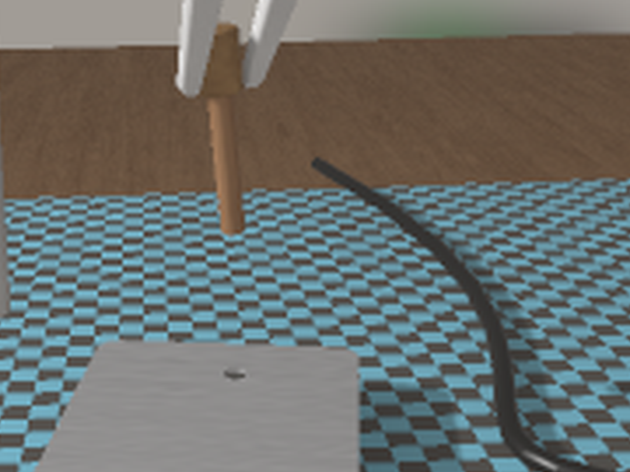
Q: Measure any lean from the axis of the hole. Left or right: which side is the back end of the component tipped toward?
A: Left
